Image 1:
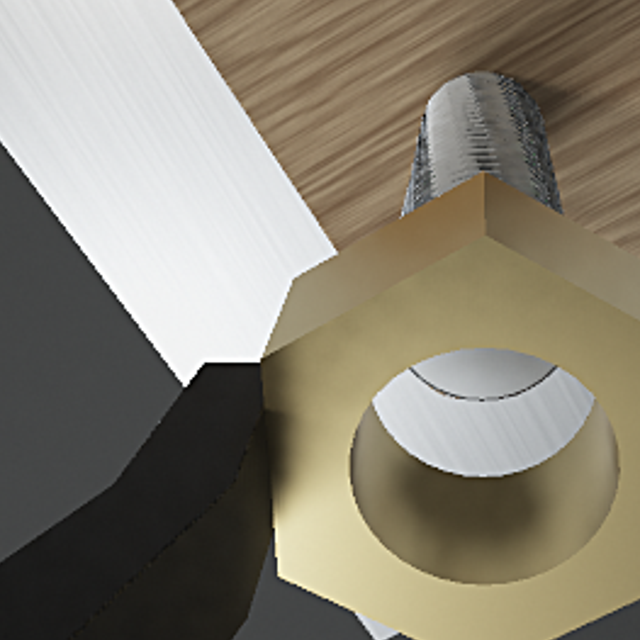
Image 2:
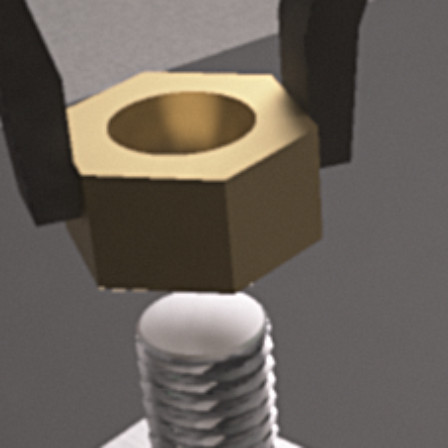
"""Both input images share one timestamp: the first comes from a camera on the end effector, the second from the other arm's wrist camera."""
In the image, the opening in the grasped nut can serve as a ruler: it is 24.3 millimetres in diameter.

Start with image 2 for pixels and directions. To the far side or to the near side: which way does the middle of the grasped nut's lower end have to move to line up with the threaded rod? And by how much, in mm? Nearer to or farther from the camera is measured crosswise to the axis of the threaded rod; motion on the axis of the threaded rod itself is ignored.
0 mm
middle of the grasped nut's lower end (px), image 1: [483, 376]
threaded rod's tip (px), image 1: [482, 316]
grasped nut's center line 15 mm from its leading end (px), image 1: [484, 443]
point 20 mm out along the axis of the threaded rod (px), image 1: [482, 388]
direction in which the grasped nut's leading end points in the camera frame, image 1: [-0.01, -0.41, 0.91]
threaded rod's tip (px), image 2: [201, 320]
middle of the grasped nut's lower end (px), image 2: [193, 234]
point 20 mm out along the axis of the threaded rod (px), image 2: [192, 218]
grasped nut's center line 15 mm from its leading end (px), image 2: [184, 153]
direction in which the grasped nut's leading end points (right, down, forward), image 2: [0.03, 0.81, 0.58]
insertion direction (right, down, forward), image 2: [0.02, 0.81, 0.58]
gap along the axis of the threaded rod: 17 mm
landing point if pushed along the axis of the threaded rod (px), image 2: [201, 320]
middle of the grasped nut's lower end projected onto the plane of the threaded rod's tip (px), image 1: [483, 315]
